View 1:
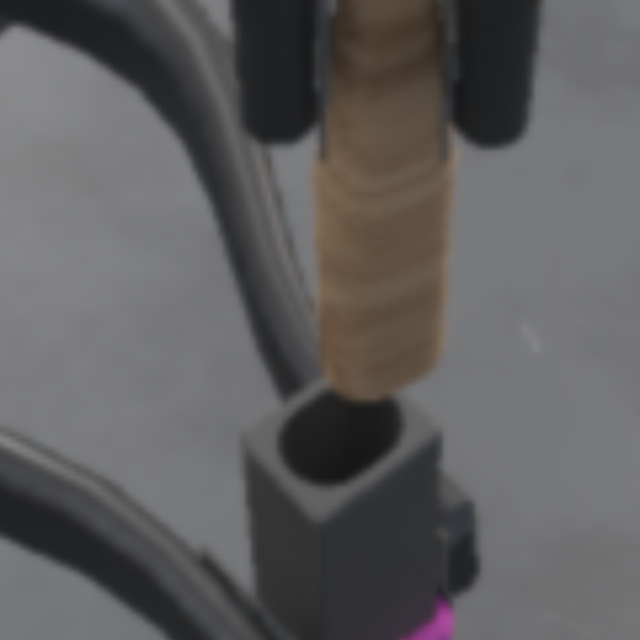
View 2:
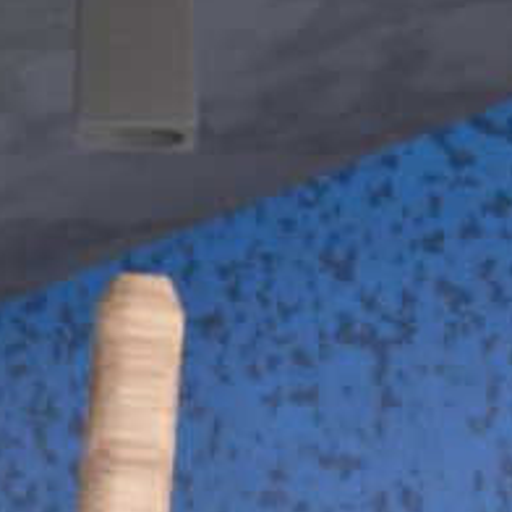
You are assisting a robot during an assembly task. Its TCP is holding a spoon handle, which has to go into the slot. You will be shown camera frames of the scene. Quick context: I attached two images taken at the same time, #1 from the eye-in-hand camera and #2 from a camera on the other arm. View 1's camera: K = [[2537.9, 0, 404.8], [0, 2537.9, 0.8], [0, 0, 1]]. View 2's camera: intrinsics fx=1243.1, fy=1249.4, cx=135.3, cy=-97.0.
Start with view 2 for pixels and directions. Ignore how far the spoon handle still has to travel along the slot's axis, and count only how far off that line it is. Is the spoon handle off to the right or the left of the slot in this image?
The right

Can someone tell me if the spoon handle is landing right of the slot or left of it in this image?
It's landing right of it.

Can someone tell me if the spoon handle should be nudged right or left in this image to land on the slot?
It should be nudged left.

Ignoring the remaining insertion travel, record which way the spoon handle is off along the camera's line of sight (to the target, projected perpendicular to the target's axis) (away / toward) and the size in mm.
Away, 5.0 mm

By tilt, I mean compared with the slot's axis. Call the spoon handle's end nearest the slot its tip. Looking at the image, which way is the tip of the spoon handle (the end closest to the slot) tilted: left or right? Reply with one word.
right

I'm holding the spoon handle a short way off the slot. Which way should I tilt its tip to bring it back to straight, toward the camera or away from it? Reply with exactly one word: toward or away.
away

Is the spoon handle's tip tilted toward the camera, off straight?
Yes.
